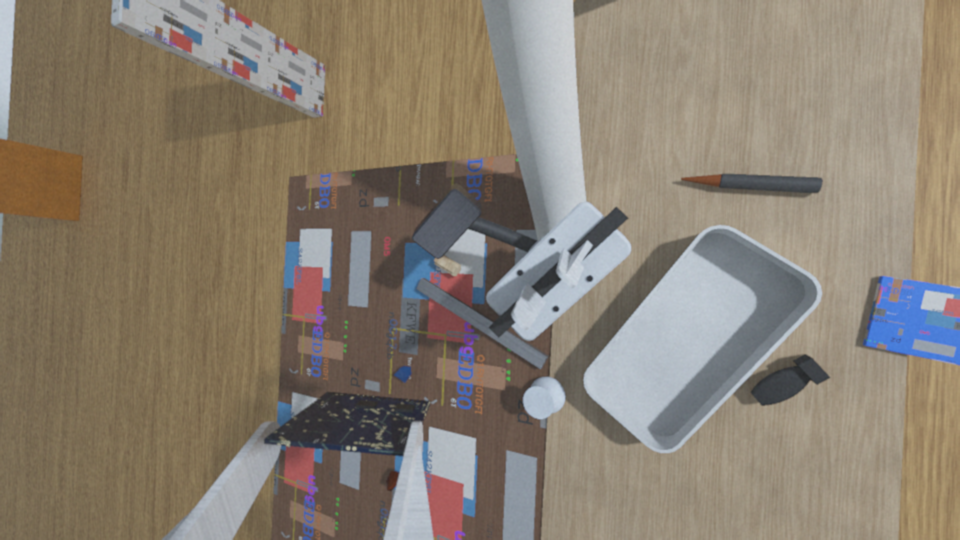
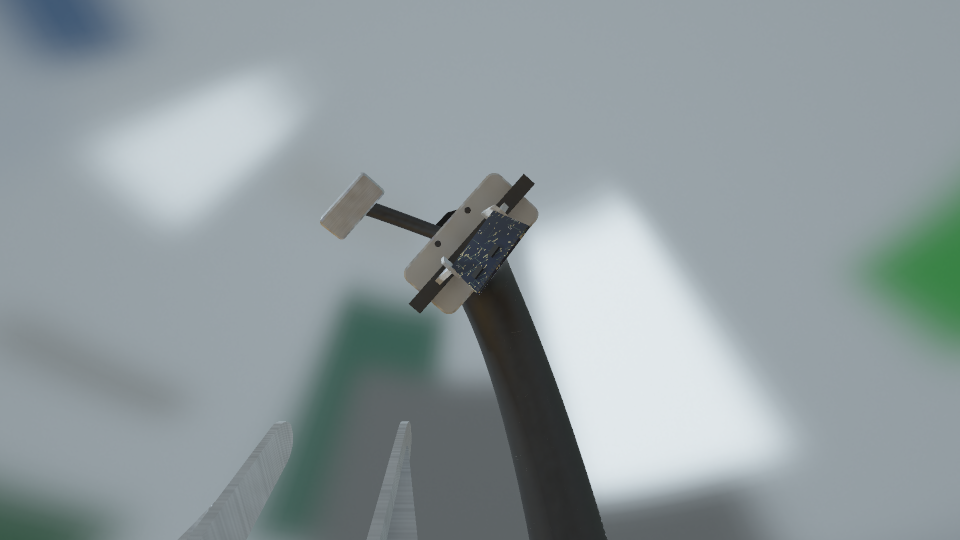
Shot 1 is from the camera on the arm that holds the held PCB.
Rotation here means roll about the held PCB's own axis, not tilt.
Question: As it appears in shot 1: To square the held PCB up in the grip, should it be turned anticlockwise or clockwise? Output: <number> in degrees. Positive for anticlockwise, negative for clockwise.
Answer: 5
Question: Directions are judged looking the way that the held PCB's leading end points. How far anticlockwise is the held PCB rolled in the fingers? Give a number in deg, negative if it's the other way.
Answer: -5
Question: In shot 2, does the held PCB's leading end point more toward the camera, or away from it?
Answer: Toward
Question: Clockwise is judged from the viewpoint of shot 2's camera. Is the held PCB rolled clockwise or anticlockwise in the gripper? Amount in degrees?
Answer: Anticlockwise, 5 degrees
